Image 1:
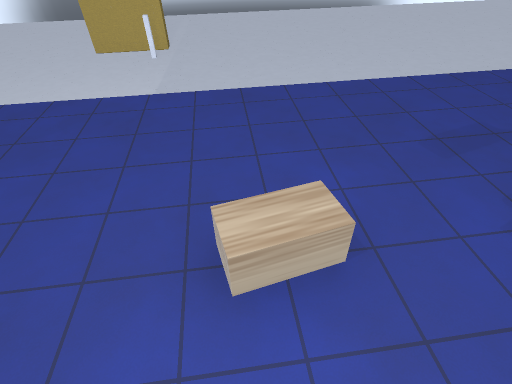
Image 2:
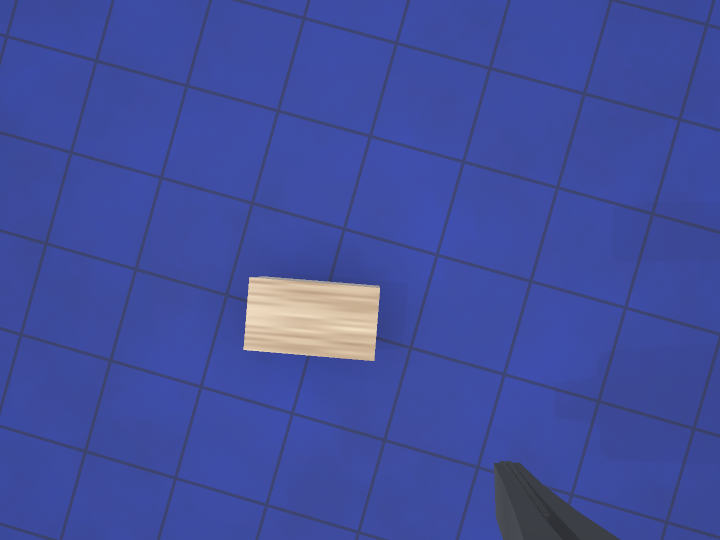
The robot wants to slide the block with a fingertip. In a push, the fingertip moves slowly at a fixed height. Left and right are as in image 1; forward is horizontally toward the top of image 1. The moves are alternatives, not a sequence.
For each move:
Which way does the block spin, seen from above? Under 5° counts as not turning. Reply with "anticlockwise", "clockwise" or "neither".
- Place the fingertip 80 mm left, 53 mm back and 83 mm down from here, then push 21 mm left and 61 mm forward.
clockwise
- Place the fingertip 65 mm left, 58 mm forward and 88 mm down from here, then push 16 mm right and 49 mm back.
clockwise
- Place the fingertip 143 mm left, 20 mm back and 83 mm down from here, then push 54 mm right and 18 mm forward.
anticlockwise
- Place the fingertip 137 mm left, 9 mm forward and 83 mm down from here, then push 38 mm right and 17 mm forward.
clockwise
